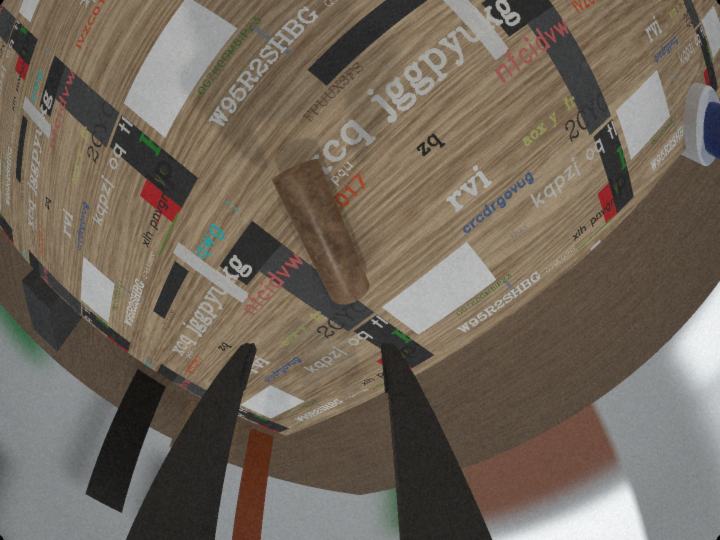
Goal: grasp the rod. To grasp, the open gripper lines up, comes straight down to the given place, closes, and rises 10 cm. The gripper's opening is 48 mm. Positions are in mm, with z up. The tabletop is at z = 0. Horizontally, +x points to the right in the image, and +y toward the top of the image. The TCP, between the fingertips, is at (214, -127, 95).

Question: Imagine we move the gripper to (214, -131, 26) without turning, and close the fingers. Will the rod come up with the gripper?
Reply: No.

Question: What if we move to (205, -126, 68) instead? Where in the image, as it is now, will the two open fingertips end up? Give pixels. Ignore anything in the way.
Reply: (251, 299) and (354, 297)

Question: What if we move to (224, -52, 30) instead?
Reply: (290, 117) and (395, 113)

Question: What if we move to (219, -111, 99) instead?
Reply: (253, 324) and (397, 323)

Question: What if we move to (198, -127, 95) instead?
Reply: (218, 343) and (336, 347)
